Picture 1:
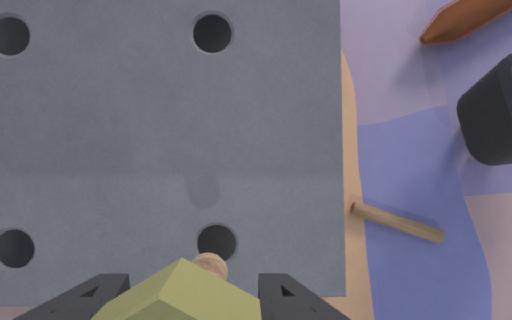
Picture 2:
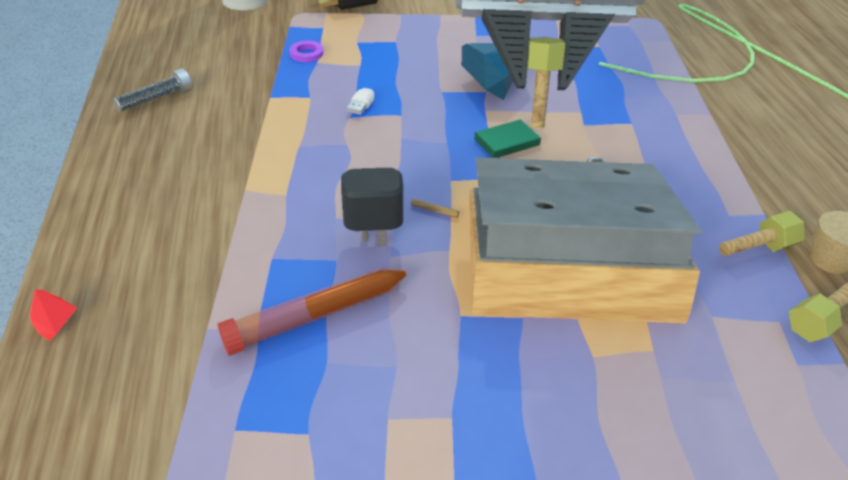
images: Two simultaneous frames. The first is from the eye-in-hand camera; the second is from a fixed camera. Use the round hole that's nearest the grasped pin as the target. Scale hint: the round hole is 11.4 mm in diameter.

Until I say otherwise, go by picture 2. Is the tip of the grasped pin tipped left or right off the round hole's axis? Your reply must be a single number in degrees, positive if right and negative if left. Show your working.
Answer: Tip at (537, 126)
50 mm back along its center line: (545, 47)
If it were straight, that would be at (545, 47)
The difference has a component of 0.0 px right
At about 1.66 px/mm, that's 0.0 / 1.66 = 0.0 mm
Its rear end leans asin(0.0 / 50) = 0° that way
So: 0

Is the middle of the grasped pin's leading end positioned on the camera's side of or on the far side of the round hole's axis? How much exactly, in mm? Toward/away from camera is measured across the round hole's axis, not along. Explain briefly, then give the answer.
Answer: Tip at (537, 126), round hole at (533, 167)
Gap along the axis ≈ 27.5 mm
Pushed straight in, it lands at (533, 167)
Its miss has a component of 0.5 px away from the camera
Scale that way ≈ 0.52 px/mm
Offset = 0.5 / 0.52 = 1.0 mm
So: 1.0 mm to the far side
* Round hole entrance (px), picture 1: (216, 244)
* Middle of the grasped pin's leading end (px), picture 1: (207, 272)
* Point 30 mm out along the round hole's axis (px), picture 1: (207, 271)
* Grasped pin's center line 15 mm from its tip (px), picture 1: (201, 292)
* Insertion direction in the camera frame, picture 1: [-0.03, 0.00, 1.00]
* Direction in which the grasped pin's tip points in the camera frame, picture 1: [-0.03, 0.00, 1.00]
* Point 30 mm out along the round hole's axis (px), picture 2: (538, 123)
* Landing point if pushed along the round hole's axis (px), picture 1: (216, 247)
